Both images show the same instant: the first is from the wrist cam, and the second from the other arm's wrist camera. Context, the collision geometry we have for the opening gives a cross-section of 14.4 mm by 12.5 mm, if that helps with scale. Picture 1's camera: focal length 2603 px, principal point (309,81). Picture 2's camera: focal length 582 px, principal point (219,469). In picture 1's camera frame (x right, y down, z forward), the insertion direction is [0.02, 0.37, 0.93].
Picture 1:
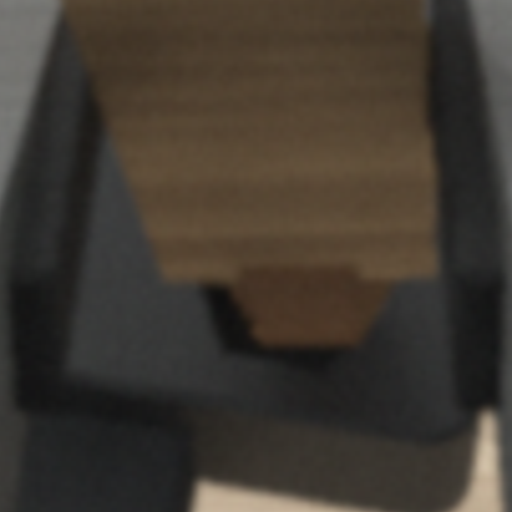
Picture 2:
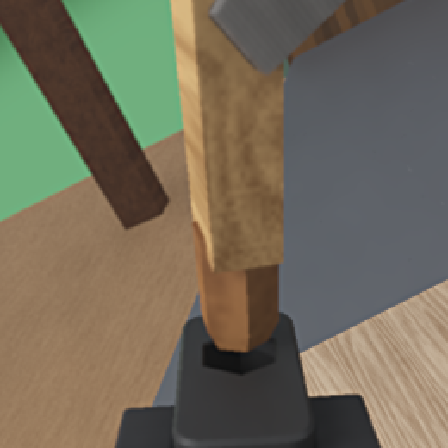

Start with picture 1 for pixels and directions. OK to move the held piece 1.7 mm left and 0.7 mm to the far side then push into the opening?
No. Swing the held piece's rear end 2 deg right, pivoting on its tip. Roll it 11 deg clockwise, as seen from its rear end. Then make that move, and push it straight in.
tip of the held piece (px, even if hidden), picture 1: (314,280)
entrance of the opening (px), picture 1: (291,280)
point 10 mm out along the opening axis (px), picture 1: (287,238)
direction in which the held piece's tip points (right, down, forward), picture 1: [0.06, 0.37, 0.93]
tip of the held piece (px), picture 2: (240,337)
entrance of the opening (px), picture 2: (239,352)
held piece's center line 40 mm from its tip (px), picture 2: (225,60)
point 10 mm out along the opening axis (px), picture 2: (236,297)
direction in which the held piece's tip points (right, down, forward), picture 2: [0.07, 0.72, 0.69]
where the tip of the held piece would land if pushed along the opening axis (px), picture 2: (241,346)
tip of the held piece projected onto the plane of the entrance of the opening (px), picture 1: (314,288)

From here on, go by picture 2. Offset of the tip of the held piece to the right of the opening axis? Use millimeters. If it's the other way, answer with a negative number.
+0.3
